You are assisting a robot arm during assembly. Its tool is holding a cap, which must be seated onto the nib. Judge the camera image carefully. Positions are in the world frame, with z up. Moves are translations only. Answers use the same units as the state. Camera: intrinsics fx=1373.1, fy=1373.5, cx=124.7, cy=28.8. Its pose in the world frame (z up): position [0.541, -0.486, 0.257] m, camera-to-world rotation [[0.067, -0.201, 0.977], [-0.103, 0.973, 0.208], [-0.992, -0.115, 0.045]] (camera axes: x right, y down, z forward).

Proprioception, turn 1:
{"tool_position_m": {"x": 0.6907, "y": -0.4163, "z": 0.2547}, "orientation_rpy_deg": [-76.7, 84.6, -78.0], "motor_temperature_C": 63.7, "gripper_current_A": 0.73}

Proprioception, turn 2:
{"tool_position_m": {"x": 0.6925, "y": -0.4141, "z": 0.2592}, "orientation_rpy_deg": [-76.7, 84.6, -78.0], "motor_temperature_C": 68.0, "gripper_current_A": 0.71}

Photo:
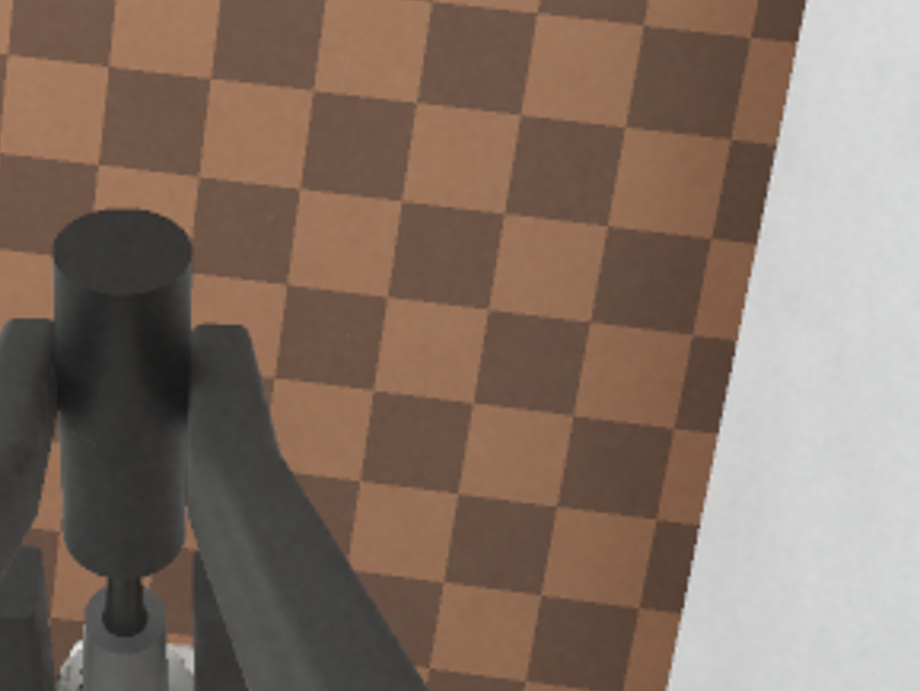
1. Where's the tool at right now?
{"x": 0.6925, "y": -0.4141, "z": 0.2592}
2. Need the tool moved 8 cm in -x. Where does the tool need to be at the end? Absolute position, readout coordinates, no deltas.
{"x": 0.6125, "y": -0.4141, "z": 0.2592}
